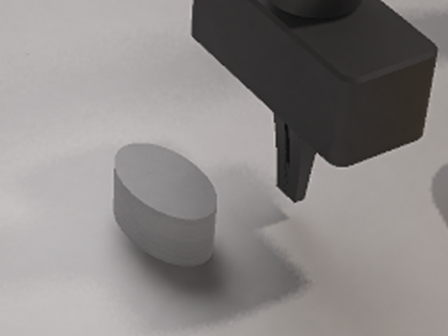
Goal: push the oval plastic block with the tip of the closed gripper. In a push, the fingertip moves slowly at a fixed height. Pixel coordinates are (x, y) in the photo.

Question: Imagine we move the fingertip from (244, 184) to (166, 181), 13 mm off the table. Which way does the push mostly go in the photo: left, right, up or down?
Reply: left

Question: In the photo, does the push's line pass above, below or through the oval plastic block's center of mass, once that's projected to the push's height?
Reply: Above it

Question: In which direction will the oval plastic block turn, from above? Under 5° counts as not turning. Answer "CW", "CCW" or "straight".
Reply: CCW
